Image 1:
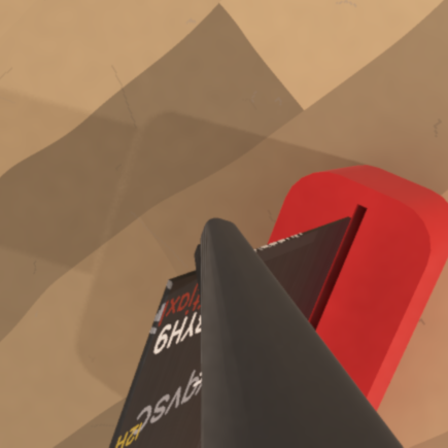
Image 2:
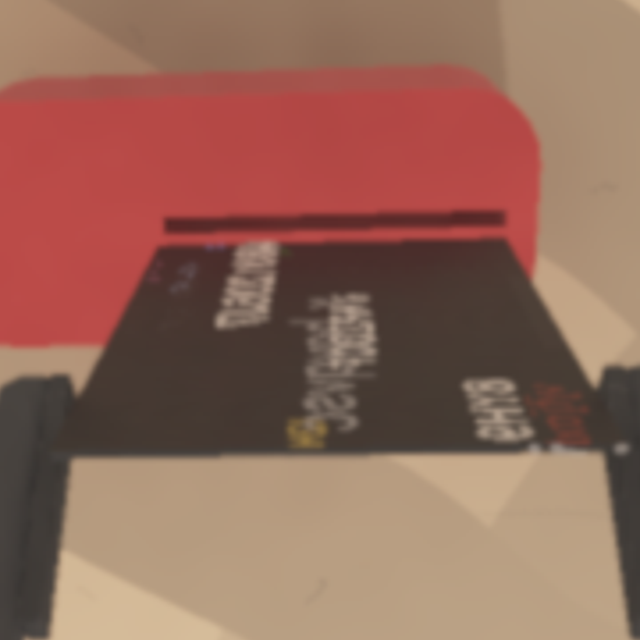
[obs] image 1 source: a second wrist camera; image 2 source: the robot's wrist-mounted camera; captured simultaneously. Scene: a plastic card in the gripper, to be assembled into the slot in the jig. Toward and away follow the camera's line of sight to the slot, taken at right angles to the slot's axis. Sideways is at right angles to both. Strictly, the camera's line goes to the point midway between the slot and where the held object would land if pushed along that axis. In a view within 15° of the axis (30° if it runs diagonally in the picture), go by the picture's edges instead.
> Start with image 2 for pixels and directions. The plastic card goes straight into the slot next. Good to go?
Not yet. Move the plastic card 0.9 mm toward the top of the picture. Then guide it straight in.
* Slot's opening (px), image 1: (323, 298)
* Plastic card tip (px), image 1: (310, 310)
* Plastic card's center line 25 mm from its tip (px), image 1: (272, 335)
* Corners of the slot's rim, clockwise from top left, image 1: (357, 203), (367, 208), (291, 387), (282, 382)
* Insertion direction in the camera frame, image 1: [0.54, -0.06, 0.84]
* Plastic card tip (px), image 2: (330, 243)
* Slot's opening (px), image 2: (333, 222)
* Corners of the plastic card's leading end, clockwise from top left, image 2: (166, 244), (497, 236), (496, 242), (167, 249)
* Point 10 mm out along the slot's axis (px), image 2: (333, 235)
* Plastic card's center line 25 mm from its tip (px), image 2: (331, 284)
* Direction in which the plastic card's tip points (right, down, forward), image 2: [0.05, -0.41, 0.91]
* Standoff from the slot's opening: 11.3 mm
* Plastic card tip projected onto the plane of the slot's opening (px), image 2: (330, 227)
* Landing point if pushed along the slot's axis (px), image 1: (325, 301)
